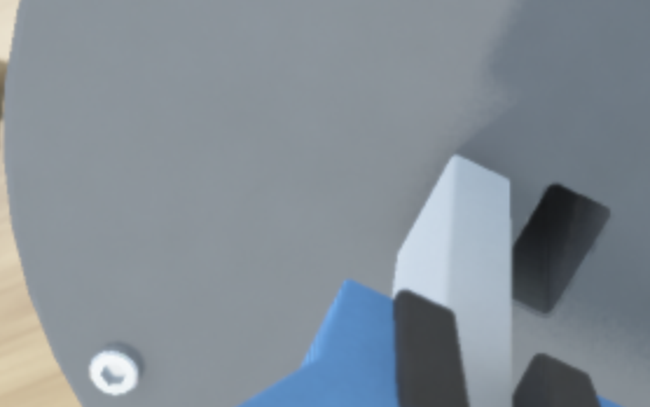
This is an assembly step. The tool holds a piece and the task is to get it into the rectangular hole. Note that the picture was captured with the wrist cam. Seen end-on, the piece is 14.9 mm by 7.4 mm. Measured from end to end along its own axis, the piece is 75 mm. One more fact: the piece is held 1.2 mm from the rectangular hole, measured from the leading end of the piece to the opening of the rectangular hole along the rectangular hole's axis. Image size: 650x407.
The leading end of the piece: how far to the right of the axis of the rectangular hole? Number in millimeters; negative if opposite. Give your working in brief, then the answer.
Leading end at (453, 220), rectangular hole at (550, 251)
Gap along the axis ≈ 1.2 mm
Pushed straight in, it lands at (453, 215)
Its miss has a component of 97.3 px left
Scale that way ≈ 8.71 px/mm
Offset = 97.3 / 8.71 = 11.2 mm
Answer: -11.2
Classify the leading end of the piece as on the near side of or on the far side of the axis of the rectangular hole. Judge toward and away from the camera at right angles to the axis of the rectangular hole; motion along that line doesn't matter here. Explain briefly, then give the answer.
Leading end at (453, 220), rectangular hole at (550, 251)
Gap along the axis ≈ 1.2 mm
Pushed straight in, it lands at (453, 215)
Its miss has a component of 33.9 px to the near side
Scale that way ≈ 7.83 px/mm
Offset = 33.9 / 7.83 = 4.3 mm
Answer: Near side
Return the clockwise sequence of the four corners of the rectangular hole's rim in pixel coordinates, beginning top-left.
(551, 181), (614, 211), (548, 317), (488, 289)
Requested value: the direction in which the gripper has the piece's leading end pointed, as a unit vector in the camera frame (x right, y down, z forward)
[0.10, -0.40, 0.91]
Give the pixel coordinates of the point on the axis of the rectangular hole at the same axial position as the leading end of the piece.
(550, 255)
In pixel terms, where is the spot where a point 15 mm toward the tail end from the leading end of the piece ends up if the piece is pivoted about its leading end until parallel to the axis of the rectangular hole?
(448, 280)
